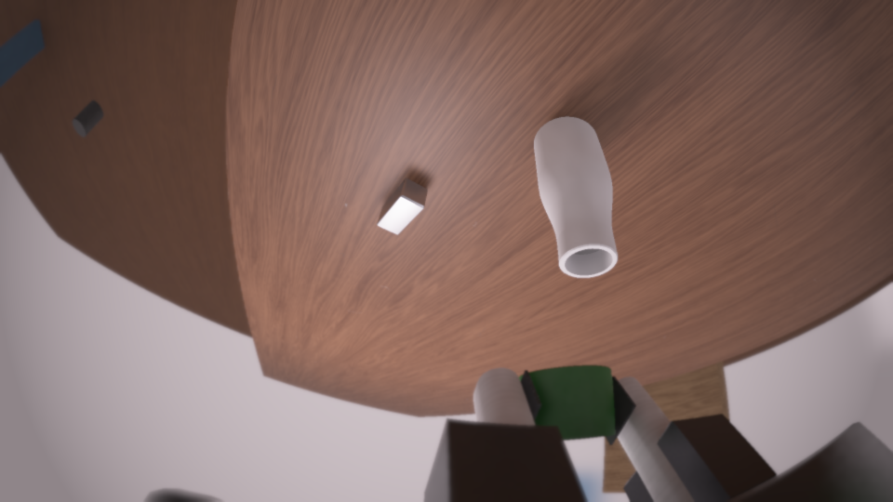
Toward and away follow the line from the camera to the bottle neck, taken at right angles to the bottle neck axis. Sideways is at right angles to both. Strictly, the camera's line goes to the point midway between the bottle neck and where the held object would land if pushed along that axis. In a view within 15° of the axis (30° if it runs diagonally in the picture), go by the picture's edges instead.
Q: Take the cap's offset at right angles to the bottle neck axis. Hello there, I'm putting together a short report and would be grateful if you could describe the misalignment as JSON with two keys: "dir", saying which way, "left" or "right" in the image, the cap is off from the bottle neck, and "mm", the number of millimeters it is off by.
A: {"dir": "left", "mm": 10.5}

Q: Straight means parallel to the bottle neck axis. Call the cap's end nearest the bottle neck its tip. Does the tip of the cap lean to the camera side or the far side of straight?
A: It leans to the camera side, by 4°.

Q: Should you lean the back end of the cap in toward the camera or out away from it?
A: toward

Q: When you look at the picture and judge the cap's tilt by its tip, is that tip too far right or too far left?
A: The tip is too far left.

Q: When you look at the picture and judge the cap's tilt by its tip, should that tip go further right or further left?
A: The tip should go further right.

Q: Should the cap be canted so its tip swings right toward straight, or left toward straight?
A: Right

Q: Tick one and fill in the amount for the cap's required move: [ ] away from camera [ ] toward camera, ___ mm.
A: Away from camera, 6.3 mm

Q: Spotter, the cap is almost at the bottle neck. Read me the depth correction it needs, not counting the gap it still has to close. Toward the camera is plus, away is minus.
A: -6.3 mm
